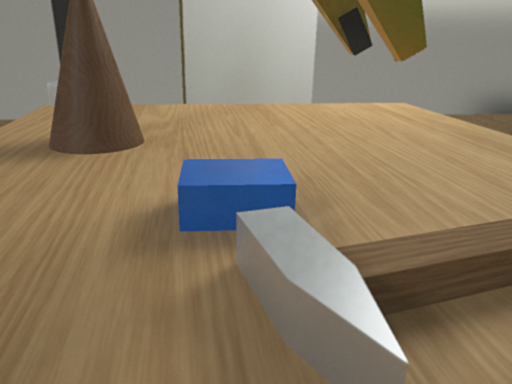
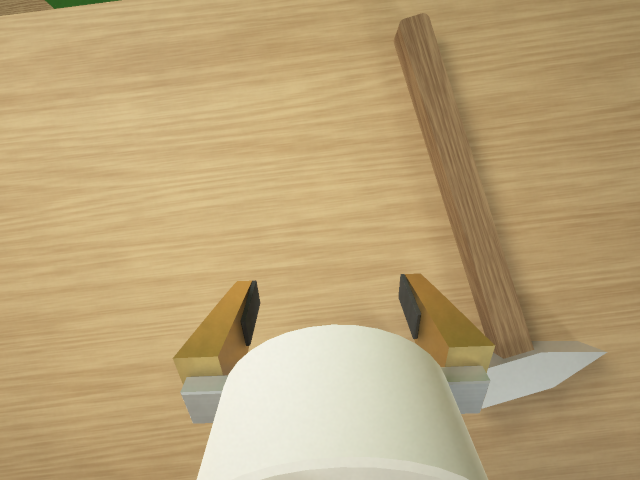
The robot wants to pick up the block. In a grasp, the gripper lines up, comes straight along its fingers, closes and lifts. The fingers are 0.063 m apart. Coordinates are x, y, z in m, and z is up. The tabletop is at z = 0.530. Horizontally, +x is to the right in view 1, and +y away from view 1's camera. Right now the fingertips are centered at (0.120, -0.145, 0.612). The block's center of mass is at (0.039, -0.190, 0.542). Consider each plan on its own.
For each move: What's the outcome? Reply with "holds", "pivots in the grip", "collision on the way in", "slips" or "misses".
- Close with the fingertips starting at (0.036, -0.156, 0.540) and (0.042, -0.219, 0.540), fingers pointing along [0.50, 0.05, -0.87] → holds
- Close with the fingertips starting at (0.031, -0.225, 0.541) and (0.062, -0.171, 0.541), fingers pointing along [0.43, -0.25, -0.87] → collision on the way in
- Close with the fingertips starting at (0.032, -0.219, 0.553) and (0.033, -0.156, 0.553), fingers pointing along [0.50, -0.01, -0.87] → holds
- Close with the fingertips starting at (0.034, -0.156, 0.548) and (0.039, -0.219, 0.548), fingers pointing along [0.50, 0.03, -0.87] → holds
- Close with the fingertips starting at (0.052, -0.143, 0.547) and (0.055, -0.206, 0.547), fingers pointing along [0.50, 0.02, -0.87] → collision on the way in
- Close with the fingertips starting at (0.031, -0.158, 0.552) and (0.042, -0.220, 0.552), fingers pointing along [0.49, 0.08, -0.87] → holds
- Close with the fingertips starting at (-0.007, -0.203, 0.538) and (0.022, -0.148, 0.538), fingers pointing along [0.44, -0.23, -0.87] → slips
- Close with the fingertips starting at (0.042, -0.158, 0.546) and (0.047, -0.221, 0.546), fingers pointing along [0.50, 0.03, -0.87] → holds
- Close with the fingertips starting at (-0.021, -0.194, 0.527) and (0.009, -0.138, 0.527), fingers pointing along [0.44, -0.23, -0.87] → collision on the way in
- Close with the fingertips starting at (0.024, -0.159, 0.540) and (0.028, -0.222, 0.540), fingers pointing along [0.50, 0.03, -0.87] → holds
